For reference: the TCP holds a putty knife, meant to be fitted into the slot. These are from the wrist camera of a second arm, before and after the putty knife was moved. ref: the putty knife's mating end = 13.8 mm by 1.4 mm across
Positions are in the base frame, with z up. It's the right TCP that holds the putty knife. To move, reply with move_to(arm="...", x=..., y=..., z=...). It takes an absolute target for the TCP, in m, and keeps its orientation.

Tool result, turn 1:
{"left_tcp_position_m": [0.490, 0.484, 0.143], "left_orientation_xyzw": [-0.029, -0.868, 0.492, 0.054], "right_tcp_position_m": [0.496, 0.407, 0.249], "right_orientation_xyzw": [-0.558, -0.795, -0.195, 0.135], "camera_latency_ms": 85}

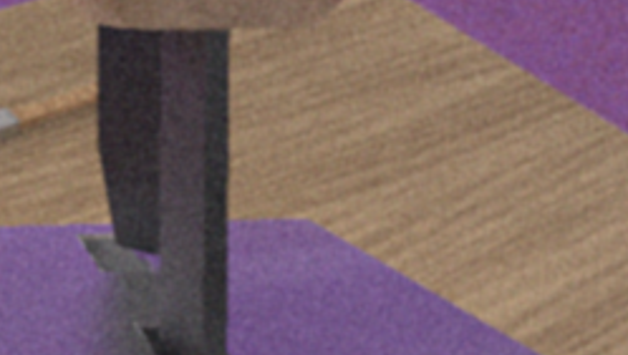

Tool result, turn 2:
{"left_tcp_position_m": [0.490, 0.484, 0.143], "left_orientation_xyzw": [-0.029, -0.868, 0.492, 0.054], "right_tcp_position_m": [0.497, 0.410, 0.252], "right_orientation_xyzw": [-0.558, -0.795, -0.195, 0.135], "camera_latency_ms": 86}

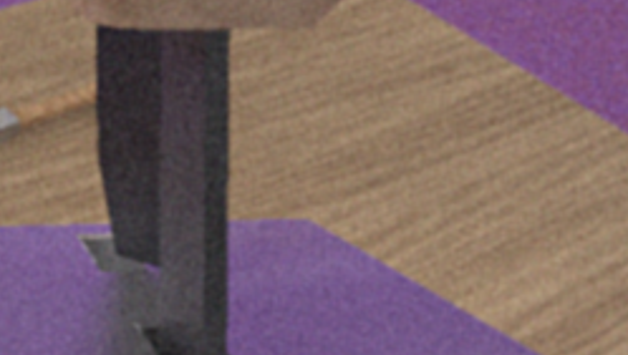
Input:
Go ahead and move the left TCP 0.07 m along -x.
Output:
move_to(arm="left", x=0.420, y=0.484, z=0.143)
